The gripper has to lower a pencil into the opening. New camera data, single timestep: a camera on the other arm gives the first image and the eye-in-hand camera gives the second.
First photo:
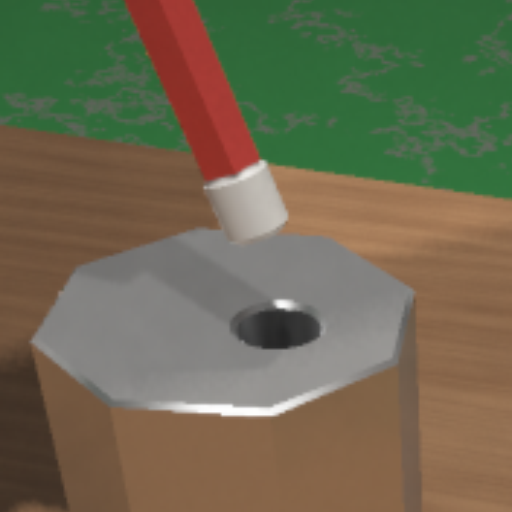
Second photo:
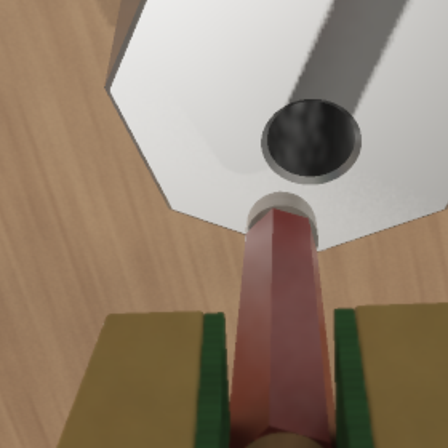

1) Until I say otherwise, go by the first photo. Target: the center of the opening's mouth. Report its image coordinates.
(278, 324)
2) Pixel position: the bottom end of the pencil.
(260, 233)
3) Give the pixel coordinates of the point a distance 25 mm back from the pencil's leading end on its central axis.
(181, 53)
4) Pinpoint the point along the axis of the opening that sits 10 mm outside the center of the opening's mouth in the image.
(272, 263)
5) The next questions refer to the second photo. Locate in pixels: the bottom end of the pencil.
(281, 224)
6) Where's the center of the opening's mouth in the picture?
(311, 142)
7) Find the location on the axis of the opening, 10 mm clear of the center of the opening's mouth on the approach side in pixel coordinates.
(314, 181)
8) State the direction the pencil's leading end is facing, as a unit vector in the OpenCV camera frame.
[0.02, -0.15, 0.99]
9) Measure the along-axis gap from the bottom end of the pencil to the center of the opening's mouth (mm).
17 mm
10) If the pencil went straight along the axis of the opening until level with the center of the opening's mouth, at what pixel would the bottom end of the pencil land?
(278, 154)
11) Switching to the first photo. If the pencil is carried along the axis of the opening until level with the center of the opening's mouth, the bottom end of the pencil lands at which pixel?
(272, 341)
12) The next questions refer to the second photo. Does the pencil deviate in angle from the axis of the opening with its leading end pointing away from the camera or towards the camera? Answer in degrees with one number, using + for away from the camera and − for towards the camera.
21
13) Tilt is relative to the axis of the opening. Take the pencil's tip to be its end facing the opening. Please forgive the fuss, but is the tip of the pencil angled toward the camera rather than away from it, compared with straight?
No
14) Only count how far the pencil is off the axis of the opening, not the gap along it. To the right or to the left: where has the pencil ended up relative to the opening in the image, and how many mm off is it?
To the left, 5 mm
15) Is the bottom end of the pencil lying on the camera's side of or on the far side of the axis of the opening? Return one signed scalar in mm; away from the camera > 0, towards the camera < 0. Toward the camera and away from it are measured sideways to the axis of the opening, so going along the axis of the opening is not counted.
2
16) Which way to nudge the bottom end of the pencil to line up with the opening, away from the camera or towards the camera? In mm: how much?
towards, 2 mm
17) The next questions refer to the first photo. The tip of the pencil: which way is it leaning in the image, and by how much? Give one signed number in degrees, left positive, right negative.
-18°
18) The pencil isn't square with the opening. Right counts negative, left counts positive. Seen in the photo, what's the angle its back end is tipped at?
18°
